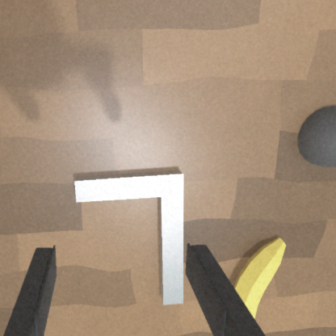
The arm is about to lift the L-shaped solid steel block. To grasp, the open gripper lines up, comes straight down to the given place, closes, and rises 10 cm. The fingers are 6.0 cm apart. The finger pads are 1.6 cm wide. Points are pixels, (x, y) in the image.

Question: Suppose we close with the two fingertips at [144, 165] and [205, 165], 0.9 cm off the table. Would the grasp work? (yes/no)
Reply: no
